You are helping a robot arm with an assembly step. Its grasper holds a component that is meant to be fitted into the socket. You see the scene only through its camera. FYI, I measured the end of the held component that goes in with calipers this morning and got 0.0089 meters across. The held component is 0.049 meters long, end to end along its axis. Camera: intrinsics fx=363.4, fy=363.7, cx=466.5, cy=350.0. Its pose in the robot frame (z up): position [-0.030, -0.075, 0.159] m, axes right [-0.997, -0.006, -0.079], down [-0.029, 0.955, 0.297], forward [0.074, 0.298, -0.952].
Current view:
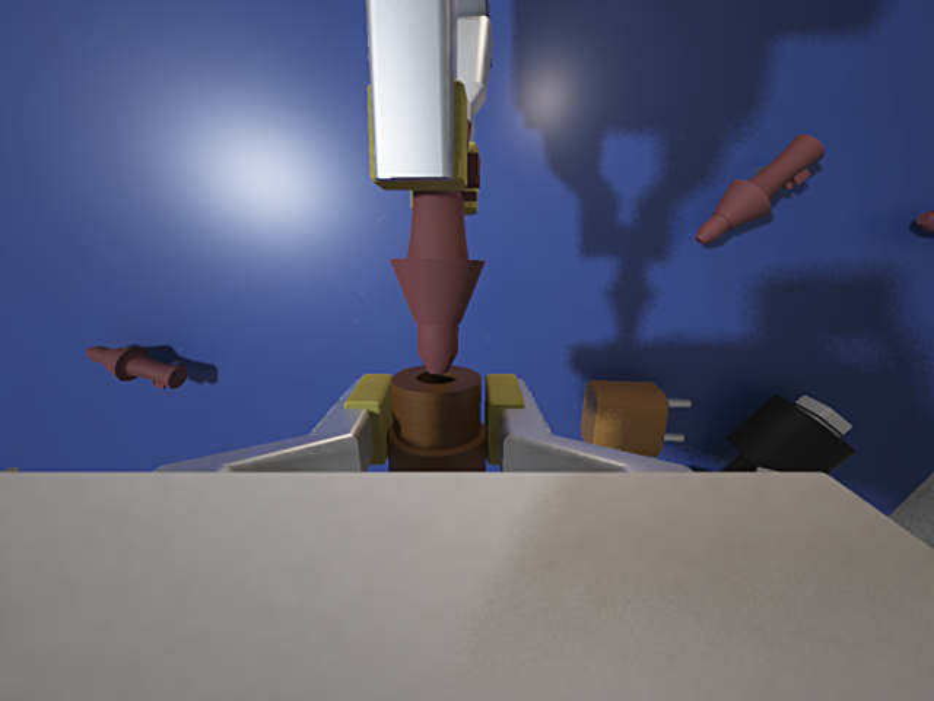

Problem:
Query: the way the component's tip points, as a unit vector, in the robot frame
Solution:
[0.00, 1.00, 0.10]
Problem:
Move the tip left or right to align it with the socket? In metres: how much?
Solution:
0.0002 m left
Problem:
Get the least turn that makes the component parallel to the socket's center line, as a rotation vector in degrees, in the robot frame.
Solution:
[-2, 0, 0]
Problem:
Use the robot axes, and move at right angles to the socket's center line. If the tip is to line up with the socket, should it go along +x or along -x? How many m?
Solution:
0.0000 m
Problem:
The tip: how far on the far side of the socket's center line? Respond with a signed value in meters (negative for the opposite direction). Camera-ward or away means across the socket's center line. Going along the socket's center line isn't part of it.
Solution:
+0.0016
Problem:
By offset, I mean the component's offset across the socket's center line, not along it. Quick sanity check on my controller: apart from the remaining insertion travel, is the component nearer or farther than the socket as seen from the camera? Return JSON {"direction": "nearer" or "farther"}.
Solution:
{"direction": "farther"}
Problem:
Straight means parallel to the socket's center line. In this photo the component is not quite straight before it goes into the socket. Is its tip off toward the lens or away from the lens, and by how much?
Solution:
Toward the lens, 2°
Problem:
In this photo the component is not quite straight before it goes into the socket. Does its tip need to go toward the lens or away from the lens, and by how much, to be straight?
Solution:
Away from the lens, 2°
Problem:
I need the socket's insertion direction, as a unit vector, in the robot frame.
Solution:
[0.00, 1.00, 0.05]
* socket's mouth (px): (437, 377)
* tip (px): (438, 371)
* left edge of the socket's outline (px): (415, 377)
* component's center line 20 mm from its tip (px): (438, 279)
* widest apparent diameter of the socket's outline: 42 px
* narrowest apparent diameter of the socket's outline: 13 px
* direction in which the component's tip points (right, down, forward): [-0.02, 0.98, 0.20]
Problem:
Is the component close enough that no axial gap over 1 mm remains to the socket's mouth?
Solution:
yes
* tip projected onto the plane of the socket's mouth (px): (438, 374)
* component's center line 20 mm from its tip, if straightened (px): (437, 279)
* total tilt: 2°
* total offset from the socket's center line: 0.0016 m
